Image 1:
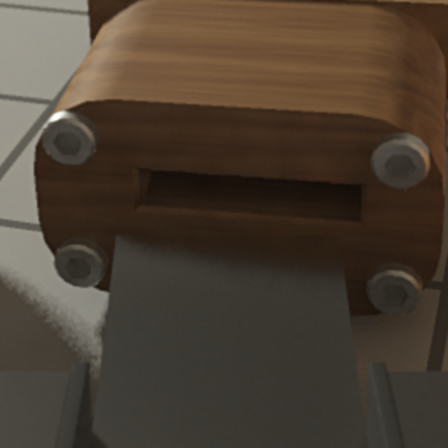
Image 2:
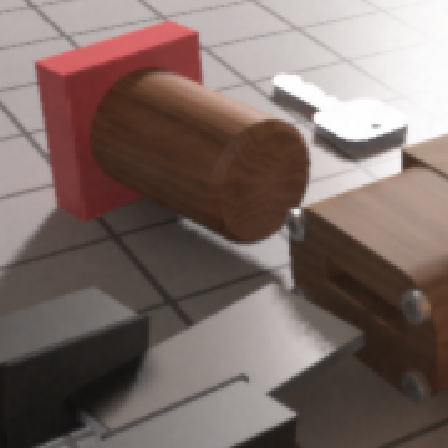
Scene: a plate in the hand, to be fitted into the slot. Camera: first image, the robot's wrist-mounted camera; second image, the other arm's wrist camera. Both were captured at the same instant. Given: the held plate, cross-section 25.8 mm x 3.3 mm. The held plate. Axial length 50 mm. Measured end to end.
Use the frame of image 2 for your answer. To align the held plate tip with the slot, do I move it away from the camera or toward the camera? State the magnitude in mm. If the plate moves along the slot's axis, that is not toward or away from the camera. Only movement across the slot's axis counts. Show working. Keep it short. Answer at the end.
Image 2: tip at (318, 313), slot at (363, 297)
Image 1: tip at (227, 246), slot at (247, 198)
Let g be the gap along the axis, d the offset away from image 2's camera, and s the offset downward in image 2
s ≈ -0.5 mm
In image 2 it looks 9.3 mm out along the axis: 0.87 g + 0.48 d = 9.3
In image 1 it looks -0.9 mm across the axis (right is positive): -0.63 d + 0.78 s = -0.9
Solving: g = 10.2 mm, d = 0.8 mm
So: 0.8 mm toward

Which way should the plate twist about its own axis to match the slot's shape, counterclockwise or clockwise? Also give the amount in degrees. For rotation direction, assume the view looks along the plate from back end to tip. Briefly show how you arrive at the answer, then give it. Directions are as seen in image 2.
Across its tip, its midline runs from (318, 306) to (318, 319)
Matched to the slot, that would run from (318, 306) to (319, 319)
So it's rolled about 1° clockwise
So: 1° counterclockwise

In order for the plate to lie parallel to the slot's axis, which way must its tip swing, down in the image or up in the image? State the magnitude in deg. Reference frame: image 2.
6° down

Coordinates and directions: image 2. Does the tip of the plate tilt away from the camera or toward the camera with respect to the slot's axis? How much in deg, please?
7° away

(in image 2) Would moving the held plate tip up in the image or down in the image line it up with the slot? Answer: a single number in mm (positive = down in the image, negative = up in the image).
+0.5
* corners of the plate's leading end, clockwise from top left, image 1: (116, 234), (338, 234), (337, 257), (117, 257)
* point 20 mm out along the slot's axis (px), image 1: (221, 298)
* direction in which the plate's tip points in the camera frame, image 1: [0.00, -0.44, 0.90]
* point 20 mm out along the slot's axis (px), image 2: (279, 332)
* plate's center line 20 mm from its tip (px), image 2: (241, 358)
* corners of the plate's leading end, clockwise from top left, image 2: (274, 281), (364, 331), (365, 345), (275, 295)
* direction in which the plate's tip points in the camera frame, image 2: [0.64, -0.36, 0.68]
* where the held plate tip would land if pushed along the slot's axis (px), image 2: (360, 295)
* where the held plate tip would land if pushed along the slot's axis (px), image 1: (240, 197)

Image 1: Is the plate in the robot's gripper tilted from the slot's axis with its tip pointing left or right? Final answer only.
left

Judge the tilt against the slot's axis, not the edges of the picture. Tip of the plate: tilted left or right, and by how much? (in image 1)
Left by 9°
